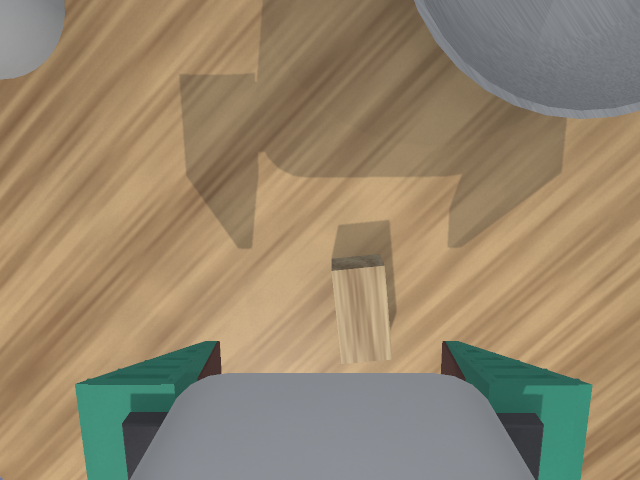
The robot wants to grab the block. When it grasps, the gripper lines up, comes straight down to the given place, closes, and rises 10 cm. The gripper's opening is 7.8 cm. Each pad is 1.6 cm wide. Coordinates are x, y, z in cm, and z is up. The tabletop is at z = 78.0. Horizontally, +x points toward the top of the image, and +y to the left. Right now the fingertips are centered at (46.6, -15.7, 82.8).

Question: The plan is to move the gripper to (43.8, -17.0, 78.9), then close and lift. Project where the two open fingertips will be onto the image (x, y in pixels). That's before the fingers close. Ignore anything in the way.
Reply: (271, 379) and (447, 379)

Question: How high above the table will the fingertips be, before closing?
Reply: 0.9 cm

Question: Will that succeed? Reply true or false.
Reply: false
